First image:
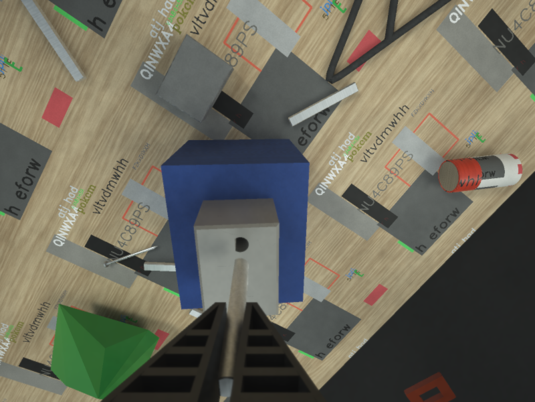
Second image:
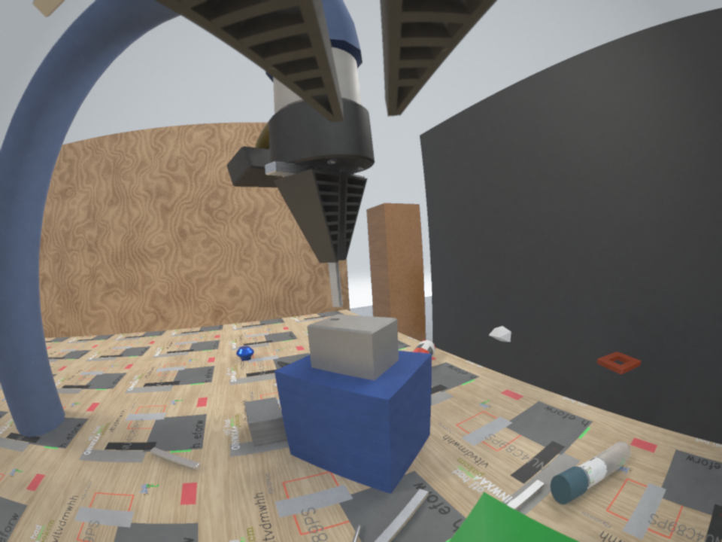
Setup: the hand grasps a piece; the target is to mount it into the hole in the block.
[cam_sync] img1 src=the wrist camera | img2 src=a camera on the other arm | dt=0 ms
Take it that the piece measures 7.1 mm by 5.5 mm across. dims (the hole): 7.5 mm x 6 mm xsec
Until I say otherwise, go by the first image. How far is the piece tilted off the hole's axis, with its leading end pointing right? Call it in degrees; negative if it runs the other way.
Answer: 3
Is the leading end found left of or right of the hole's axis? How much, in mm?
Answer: 0.2 mm right
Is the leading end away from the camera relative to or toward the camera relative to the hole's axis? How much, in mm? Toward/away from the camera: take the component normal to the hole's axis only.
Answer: 4.0 mm away
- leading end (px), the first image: (240, 265)
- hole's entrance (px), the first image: (240, 244)
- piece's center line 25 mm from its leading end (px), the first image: (235, 307)
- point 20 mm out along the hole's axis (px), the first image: (239, 271)
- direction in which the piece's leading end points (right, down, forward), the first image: [-0.05, -0.37, 0.93]
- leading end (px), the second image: (337, 306)
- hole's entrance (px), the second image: (334, 319)
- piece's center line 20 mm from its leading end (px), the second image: (334, 278)
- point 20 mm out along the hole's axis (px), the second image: (332, 292)
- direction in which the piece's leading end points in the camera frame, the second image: [0.09, 0.99, 0.11]
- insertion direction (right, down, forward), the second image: [0.06, 1.00, 0.07]
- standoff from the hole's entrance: 9.8 mm
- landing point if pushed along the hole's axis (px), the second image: (338, 319)
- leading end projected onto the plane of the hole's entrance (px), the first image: (240, 252)
